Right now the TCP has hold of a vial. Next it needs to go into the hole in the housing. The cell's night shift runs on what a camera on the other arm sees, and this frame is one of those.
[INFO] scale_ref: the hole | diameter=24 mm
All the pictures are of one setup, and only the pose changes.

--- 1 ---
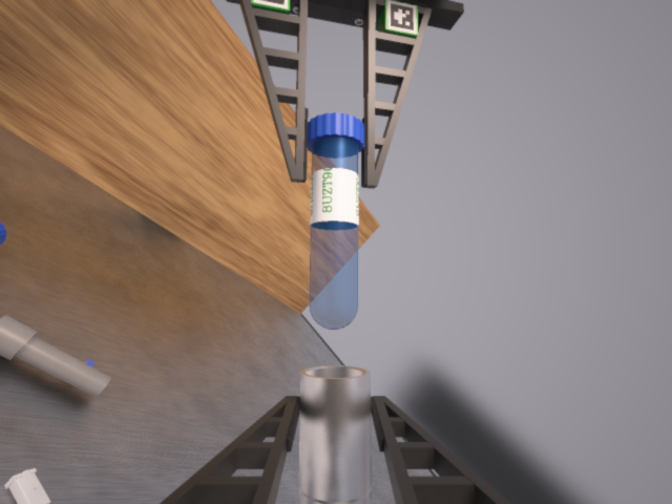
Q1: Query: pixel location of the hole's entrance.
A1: (335, 371)
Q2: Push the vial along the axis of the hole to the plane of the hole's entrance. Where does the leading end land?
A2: (333, 369)

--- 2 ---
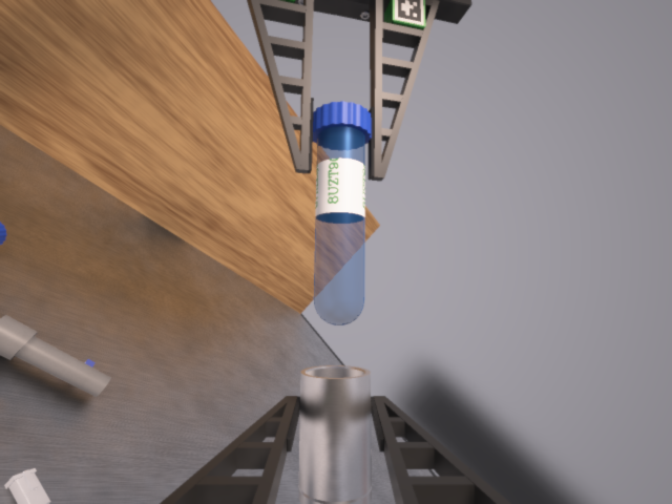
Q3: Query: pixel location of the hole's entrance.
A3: (335, 371)
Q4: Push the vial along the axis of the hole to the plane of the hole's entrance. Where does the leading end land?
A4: (338, 372)

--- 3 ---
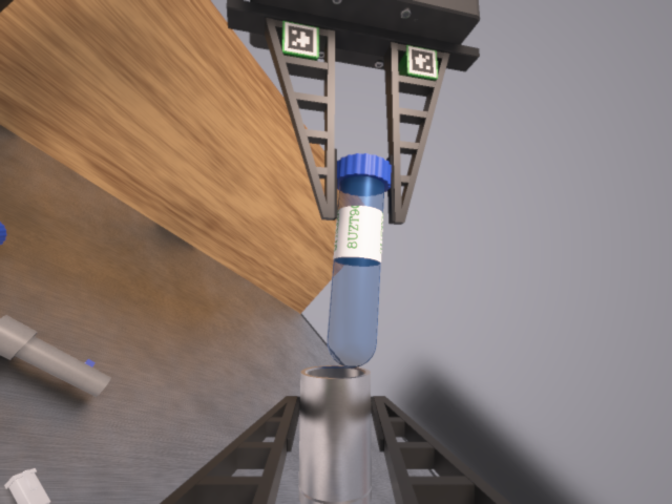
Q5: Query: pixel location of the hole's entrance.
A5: (335, 371)
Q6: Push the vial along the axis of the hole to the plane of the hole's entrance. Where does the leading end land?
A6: (350, 370)

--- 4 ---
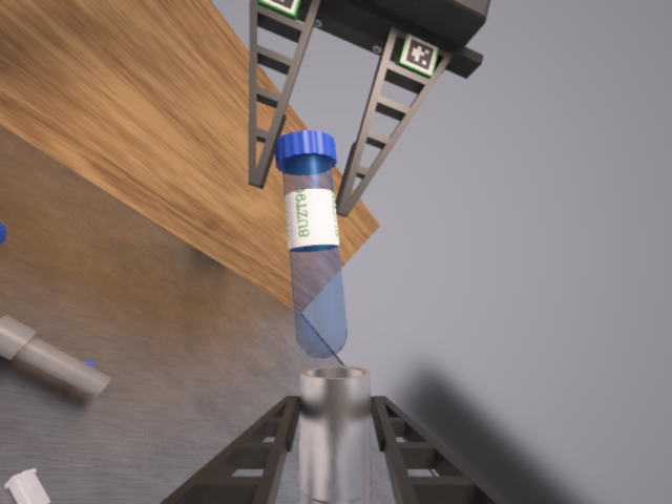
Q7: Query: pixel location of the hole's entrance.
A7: (335, 371)
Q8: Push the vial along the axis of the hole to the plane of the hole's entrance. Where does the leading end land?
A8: (324, 372)

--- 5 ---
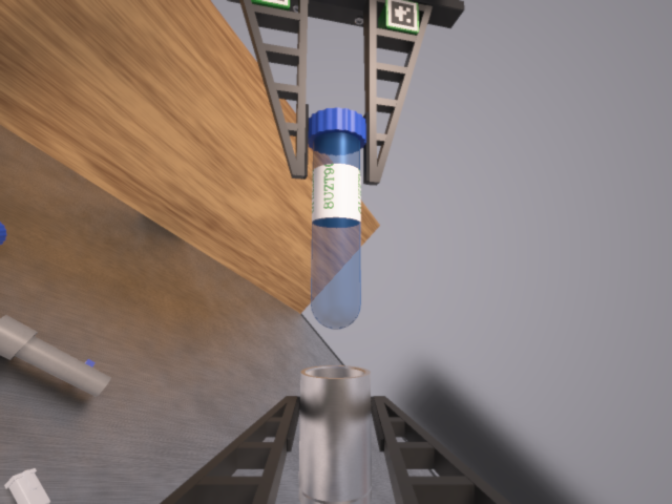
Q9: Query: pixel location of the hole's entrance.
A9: (335, 371)
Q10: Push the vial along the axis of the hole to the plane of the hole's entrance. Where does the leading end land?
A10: (335, 371)

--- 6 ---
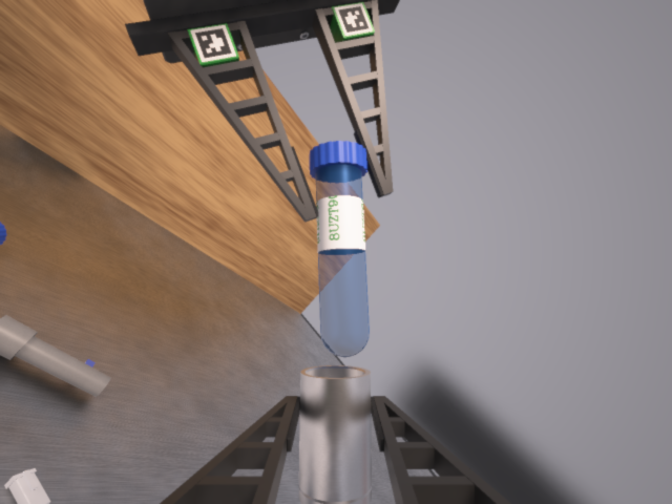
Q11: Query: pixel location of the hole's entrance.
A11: (335, 371)
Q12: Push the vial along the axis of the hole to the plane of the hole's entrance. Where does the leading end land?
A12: (345, 369)

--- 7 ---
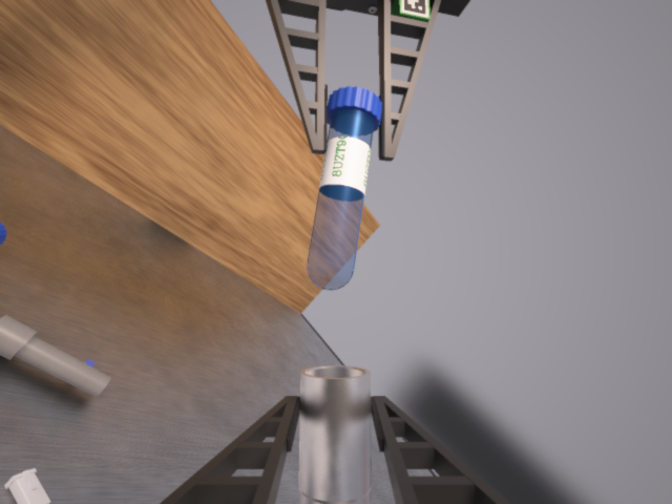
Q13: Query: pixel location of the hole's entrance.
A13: (335, 371)
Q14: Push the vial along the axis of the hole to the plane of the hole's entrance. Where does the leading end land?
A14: (326, 368)
